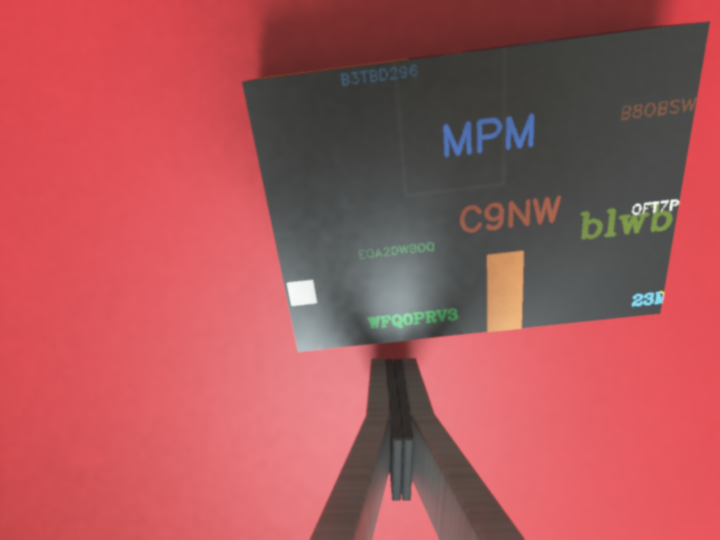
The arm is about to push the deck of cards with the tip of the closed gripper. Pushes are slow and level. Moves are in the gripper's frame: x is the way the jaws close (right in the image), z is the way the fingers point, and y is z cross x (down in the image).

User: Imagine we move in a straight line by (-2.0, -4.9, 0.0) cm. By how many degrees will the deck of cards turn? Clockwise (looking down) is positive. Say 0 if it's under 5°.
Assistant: 34
